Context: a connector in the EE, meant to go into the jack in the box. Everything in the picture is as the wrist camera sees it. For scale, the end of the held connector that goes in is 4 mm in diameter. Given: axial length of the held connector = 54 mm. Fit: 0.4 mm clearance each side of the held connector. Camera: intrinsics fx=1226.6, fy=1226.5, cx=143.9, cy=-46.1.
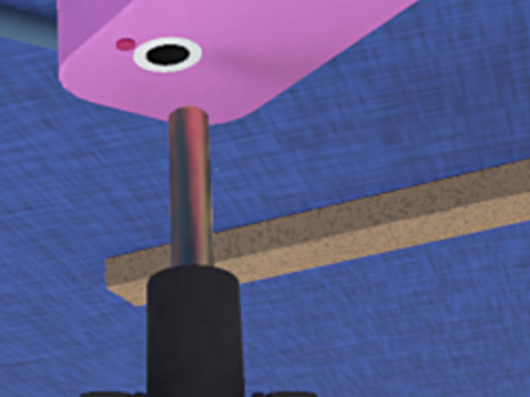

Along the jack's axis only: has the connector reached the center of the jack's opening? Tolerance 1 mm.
no

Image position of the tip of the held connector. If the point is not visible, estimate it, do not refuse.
[188, 112]

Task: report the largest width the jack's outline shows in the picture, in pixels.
46

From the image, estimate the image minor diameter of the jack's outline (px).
23

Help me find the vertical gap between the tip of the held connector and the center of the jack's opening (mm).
7.5

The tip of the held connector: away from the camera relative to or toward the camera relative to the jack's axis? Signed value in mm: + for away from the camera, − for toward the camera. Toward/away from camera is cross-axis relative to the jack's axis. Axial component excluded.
-1.4

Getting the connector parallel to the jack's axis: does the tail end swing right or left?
right

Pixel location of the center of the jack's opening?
[167, 54]

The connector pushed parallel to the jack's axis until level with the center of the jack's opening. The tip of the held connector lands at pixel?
[182, 46]

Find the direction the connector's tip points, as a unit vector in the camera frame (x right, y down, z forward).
[0.00, -0.77, 0.64]

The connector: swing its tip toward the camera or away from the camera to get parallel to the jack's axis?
toward

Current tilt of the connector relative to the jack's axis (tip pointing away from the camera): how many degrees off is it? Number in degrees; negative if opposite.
5
